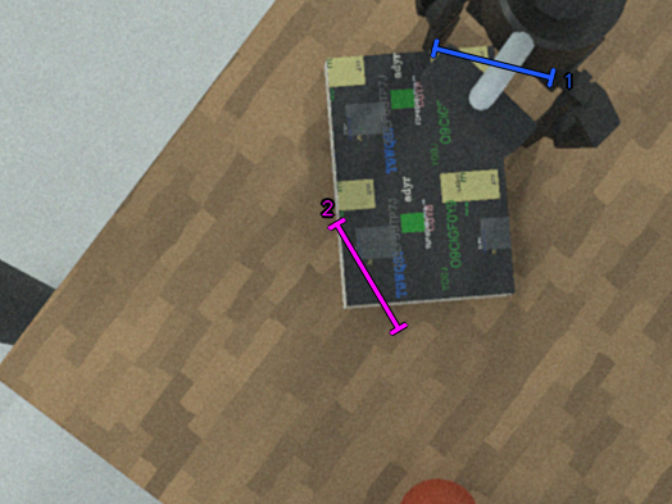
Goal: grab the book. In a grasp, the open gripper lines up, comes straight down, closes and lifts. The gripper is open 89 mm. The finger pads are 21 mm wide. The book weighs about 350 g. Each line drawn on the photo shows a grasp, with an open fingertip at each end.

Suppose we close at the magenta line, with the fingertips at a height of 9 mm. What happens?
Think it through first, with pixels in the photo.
Open fingertips: [336, 224] and [398, 328]
Way in: a finger hits the book at [339, 219].
Answer: A finger hits the book on the way in.
